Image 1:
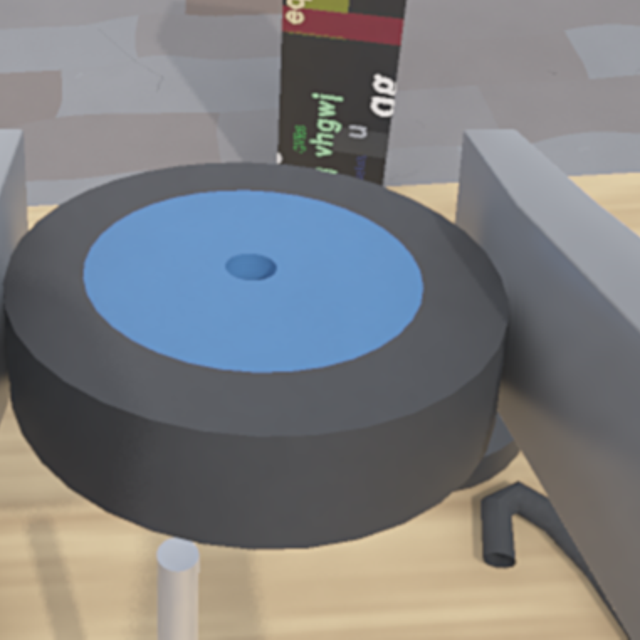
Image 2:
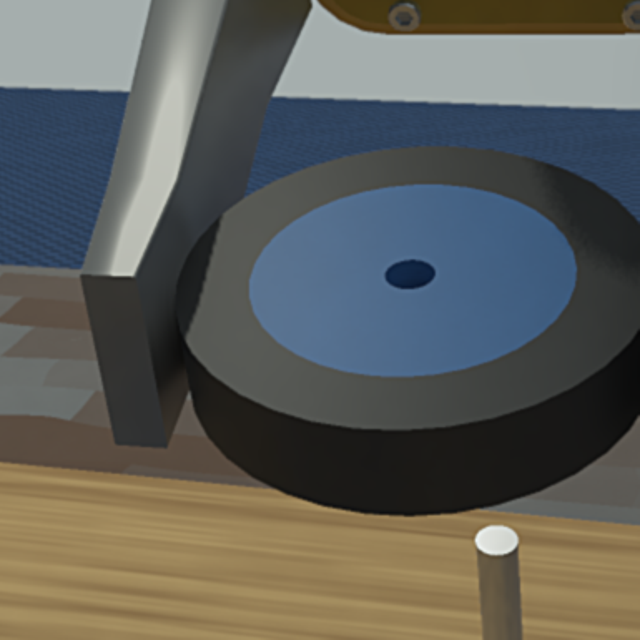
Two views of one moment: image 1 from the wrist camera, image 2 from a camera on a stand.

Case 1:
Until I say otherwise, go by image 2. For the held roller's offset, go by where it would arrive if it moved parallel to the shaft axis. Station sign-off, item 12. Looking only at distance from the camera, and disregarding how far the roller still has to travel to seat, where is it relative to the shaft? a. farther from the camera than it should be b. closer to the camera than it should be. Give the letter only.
a

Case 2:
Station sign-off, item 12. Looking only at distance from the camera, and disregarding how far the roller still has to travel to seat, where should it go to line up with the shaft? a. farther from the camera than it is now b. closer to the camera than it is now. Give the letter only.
b

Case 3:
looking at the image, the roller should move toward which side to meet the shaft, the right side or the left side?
the right side

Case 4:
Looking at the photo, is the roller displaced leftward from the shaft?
Yes

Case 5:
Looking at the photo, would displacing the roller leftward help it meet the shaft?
No
